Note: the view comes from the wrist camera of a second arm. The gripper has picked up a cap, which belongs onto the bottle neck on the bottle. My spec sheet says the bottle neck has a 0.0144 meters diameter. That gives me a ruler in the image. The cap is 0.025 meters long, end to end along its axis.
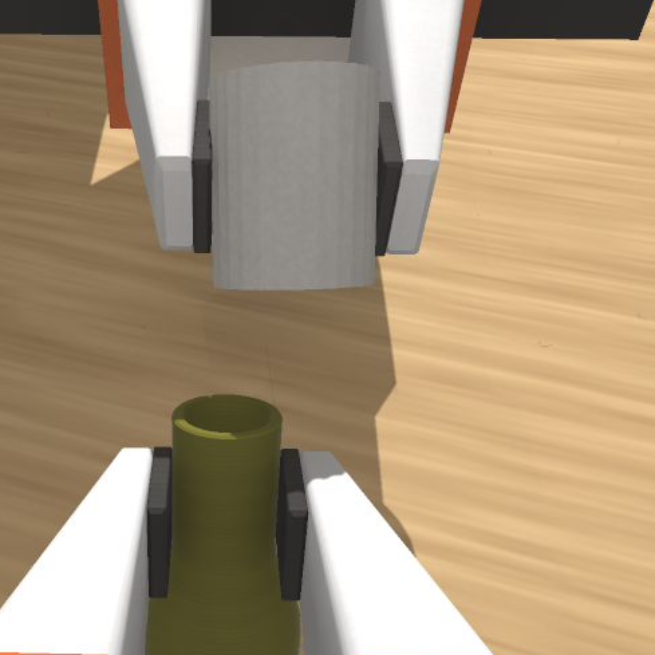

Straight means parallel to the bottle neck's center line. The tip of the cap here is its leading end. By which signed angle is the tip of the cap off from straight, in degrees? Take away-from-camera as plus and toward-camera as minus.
-11°
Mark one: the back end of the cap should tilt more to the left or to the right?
right
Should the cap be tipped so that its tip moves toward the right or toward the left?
Its tip should move toward the left.
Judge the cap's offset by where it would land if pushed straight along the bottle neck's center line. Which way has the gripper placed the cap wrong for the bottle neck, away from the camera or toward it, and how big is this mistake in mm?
Away from the camera, 9 mm.
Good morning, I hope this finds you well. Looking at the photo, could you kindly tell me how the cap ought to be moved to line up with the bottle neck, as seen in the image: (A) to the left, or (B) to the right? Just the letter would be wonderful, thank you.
A
